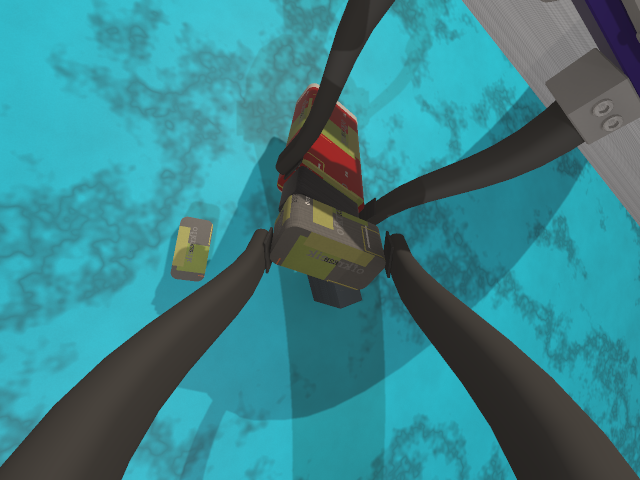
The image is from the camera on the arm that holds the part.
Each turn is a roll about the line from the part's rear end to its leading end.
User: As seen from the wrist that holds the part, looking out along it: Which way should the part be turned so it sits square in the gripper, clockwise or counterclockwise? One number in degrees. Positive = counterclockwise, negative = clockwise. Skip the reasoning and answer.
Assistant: +27
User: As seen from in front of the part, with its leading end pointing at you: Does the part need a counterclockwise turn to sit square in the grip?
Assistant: no
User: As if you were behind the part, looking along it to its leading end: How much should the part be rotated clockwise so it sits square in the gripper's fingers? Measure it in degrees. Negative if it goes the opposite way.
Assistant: -27
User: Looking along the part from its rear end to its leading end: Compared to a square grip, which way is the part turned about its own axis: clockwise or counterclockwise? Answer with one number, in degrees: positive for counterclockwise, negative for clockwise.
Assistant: -27
